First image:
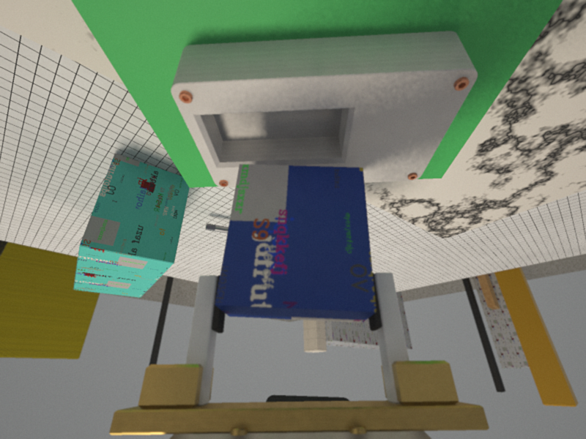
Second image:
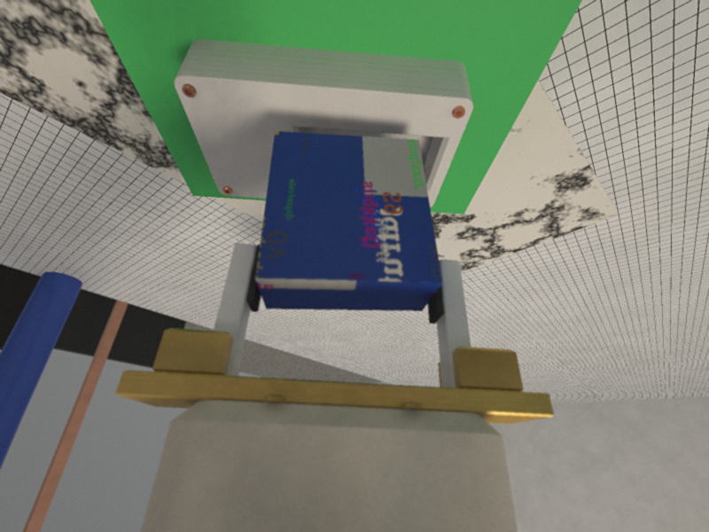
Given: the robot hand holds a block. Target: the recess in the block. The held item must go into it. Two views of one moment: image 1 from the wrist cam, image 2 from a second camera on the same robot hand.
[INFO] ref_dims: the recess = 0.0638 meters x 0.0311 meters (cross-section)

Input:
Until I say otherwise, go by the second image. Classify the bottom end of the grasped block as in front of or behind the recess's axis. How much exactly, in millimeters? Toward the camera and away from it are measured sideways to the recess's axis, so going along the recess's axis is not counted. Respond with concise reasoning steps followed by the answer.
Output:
The second image: leading end at [346, 158], recess at [367, 162]
The first image: leading end at [300, 181], recess at [277, 141]
Let g be the gap along the axis, d the offset away from the second image's camera, and s the offset to the right in the second image
s ≈ -9.7 mm
In the second image it looks -1.4 mm out along the axis: 0.69 g + 0.72 d + 0.03 s = -1.4
In the first image it looks 18.4 mm out along the axis: 0.72 g - 0.69 d + 0.1 s = 18.4
Solving: g = 13.3 mm, d = -14.2 mm
Answer: 14.2 mm in front
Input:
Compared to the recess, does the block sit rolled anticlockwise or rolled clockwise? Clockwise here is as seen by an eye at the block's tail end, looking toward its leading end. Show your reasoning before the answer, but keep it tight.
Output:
Across its leading end, its midline runs from [278, 154] to [411, 161]
Matched to the recess, that would run from [278, 156] to [412, 160]
So it's rolled about 2° clockwise
Answer: Clockwise
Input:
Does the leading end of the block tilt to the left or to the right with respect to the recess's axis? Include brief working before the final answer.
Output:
Leading end at [346, 158]
50 mm back along its center line: [347, 262]
If it were straight, that would be at [339, 261]
The difference has a component of 8.5 px to the right
At about 2.88 px/mm, that's 8.5 / 2.88 = 3.0 mm
Its tail end leans asin(3.0 / 50) = 3° that way, so its leading end points to the left
Answer: Left
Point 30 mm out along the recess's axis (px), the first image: [276, 194]
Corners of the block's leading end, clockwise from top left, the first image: [239, 163], [363, 167], [353, 196], [247, 192]
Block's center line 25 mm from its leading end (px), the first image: [298, 226]
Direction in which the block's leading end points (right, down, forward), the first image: [0.05, -0.88, 0.48]
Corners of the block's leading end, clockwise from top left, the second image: [274, 130], [418, 139], [405, 181], [280, 175]
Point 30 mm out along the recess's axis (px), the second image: [366, 212]
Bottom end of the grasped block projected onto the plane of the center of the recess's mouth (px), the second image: [347, 136]
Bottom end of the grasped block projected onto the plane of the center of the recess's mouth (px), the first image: [299, 160]
